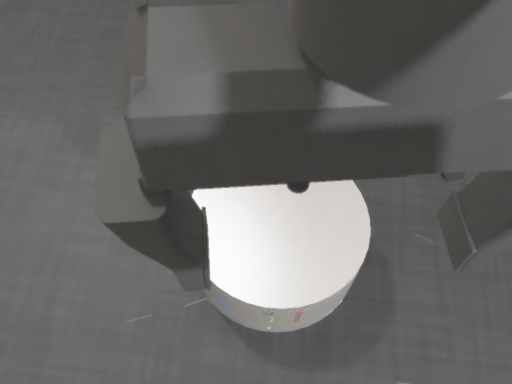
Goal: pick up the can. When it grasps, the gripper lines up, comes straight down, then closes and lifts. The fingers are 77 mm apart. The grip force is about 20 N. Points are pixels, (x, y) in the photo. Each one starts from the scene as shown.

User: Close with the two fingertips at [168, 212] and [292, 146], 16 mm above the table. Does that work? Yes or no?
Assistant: No

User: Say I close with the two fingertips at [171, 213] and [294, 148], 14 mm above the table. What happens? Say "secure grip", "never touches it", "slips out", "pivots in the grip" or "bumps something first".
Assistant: slips out
